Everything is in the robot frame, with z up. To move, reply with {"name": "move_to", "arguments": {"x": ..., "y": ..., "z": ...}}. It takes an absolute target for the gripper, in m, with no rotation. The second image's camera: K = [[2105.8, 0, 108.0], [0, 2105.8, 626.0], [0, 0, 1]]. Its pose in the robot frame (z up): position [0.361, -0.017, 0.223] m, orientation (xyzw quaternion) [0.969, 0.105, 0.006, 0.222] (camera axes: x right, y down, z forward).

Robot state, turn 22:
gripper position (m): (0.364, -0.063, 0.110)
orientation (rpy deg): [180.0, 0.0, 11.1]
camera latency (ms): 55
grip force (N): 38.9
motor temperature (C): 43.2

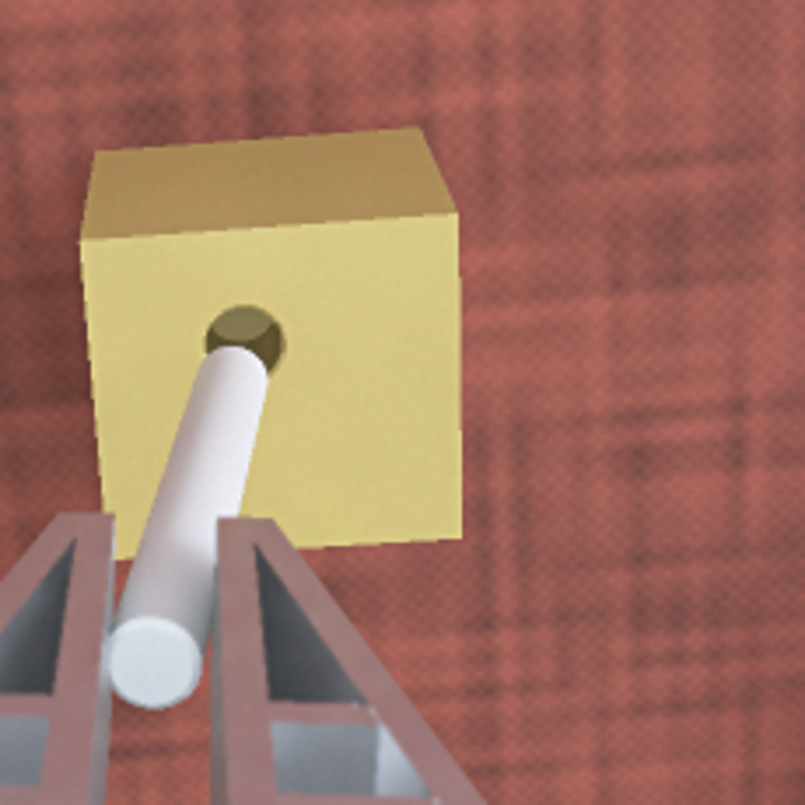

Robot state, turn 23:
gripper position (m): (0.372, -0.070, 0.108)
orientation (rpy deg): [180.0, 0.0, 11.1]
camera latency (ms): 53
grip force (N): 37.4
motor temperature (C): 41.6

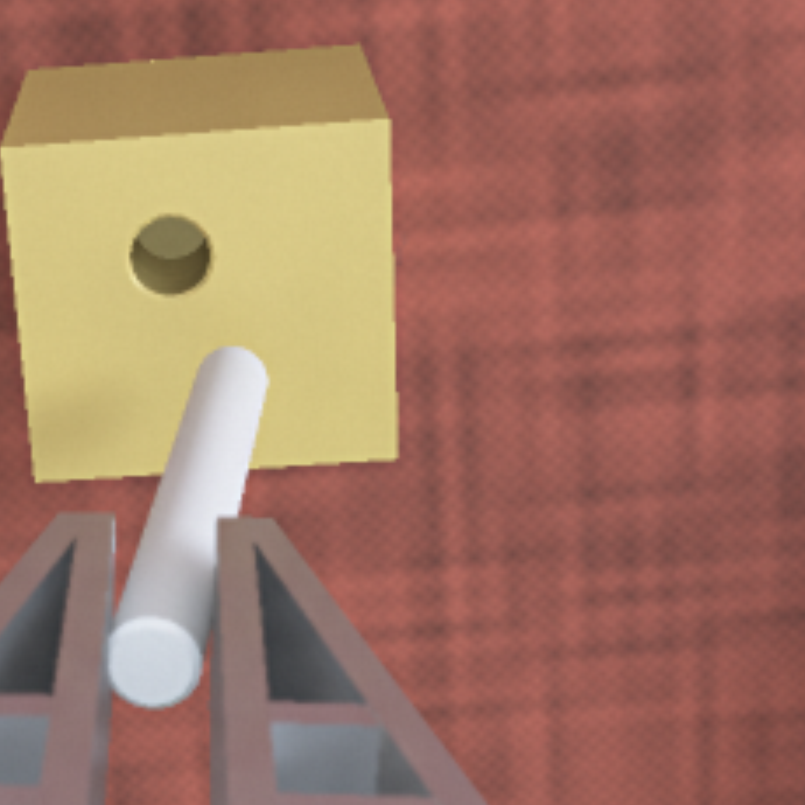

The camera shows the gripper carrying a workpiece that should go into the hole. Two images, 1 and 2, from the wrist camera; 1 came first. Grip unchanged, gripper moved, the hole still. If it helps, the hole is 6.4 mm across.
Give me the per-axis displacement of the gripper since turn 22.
(0.008, -0.007, -0.002)

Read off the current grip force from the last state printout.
37.4 N

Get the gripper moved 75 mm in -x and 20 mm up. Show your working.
Now at (0.372, -0.070, 0.108)
Move by (-0.075, 0.000, 0.020)
x: 0.372 - 0.075 = 0.297
y: -0.070 + 0.000 = -0.070
z: 0.108 + 0.020 = 0.128
So: {"name": "move_to", "arguments": {"x": 0.297, "y": -0.070, "z": 0.128}}
